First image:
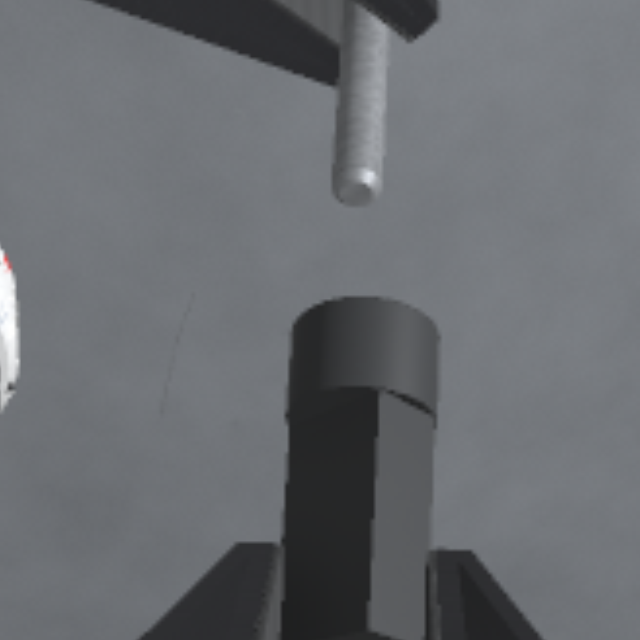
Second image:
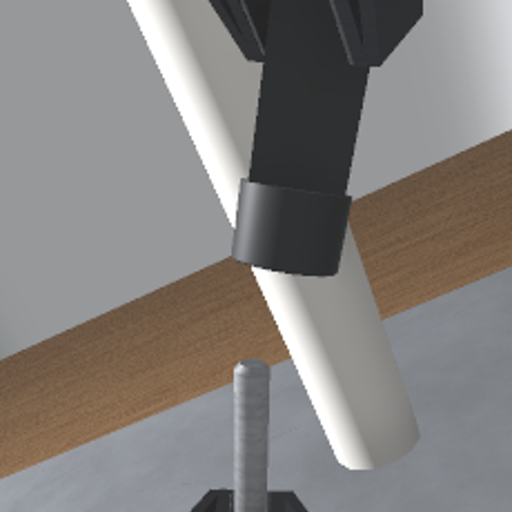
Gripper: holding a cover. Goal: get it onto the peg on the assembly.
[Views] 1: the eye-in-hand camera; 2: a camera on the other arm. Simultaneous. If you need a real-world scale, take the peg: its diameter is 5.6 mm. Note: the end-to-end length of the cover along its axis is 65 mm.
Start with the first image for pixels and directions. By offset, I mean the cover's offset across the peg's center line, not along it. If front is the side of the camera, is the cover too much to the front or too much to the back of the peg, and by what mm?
Too much to the back, 8 mm.
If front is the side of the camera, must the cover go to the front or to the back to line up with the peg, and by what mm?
To the front, 8 mm.
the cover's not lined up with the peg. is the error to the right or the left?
to the right
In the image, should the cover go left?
Yes
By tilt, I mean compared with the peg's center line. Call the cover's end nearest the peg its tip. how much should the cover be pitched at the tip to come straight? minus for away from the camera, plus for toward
-10°
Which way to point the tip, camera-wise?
Away from the camera.
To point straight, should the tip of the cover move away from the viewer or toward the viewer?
away
